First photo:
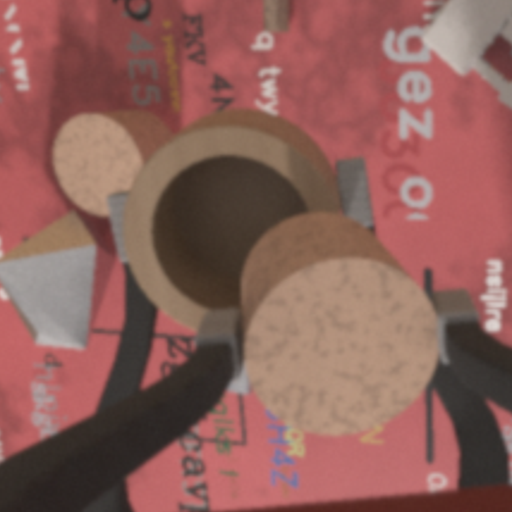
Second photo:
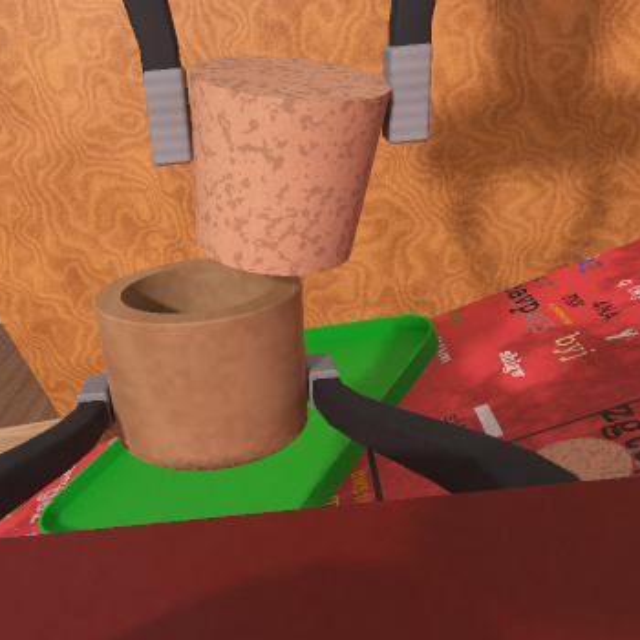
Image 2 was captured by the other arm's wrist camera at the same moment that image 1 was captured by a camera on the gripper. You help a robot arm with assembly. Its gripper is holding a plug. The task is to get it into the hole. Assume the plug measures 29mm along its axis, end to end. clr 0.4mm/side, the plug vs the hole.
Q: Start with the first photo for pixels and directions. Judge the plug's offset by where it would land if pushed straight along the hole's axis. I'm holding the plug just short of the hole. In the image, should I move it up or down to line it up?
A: up
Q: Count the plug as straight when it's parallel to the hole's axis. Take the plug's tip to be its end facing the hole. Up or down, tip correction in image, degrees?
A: Down 7°
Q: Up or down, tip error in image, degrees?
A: Up 7°
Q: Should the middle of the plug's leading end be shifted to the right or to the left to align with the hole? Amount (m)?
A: 0.017 m left
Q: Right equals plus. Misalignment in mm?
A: 17 mm
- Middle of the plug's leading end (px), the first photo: (318, 285)
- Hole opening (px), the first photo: (233, 237)
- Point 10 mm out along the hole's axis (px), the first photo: (228, 249)
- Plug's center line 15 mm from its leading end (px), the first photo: (330, 317)
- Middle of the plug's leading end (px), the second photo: (273, 242)
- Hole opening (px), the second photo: (197, 286)
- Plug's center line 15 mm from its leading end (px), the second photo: (282, 161)
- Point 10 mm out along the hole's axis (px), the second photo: (191, 238)
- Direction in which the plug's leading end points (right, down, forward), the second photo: [-0.07, 0.79, 0.61]
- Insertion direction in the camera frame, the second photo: [0.09, 0.86, 0.49]
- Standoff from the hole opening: 0.010 m
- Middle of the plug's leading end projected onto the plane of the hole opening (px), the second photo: (276, 293)
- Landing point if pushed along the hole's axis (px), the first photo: (318, 272)
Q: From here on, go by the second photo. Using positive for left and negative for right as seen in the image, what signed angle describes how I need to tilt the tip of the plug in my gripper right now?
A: -9°
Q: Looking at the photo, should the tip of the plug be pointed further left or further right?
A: It should be pointed further right.
